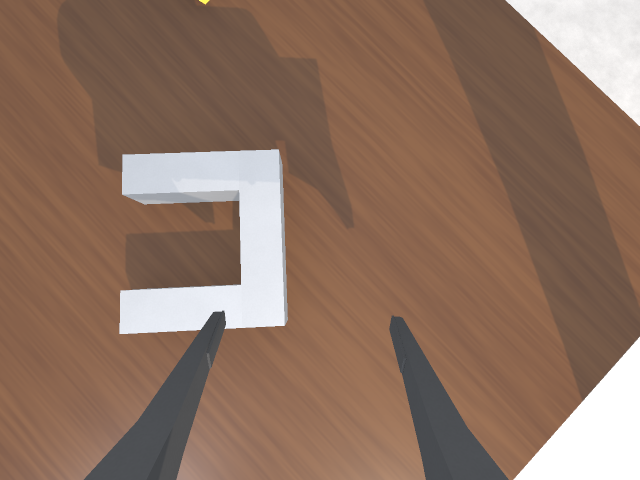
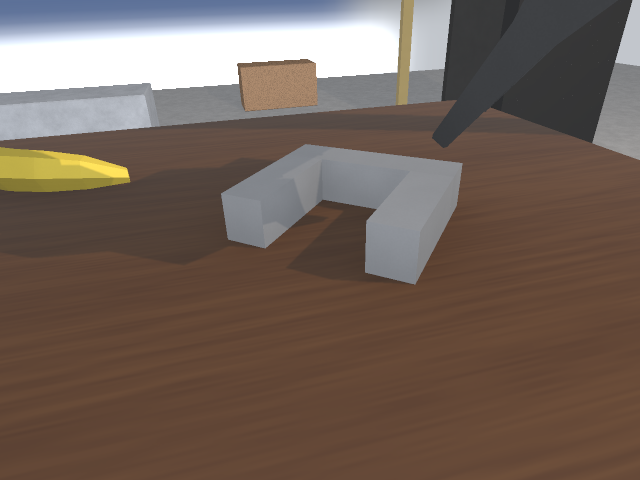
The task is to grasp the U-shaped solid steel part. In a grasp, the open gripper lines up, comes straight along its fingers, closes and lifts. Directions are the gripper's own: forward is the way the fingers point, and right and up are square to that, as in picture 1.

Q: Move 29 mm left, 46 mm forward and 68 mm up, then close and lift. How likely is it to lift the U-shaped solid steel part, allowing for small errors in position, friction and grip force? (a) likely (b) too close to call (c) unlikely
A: c
